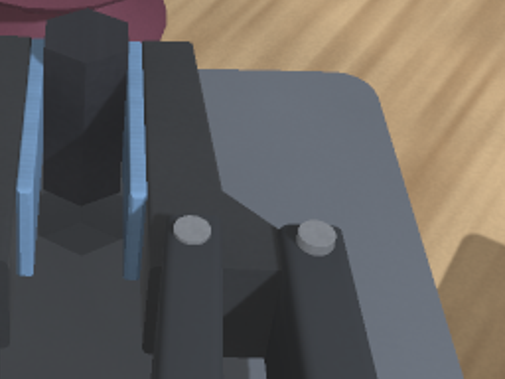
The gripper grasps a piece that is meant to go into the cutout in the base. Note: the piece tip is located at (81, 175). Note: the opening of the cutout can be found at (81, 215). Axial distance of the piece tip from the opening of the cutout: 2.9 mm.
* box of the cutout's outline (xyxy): [36, 180, 127, 253]
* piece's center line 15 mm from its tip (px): (84, 105)
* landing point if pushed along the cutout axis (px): (81, 187)
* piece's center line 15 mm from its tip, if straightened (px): (84, 108)
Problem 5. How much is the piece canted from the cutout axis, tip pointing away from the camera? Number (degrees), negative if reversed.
-3
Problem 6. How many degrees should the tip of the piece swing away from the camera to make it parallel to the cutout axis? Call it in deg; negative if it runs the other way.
3
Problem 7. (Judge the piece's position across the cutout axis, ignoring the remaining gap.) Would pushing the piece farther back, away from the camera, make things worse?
Yes
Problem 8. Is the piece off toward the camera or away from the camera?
away from the camera
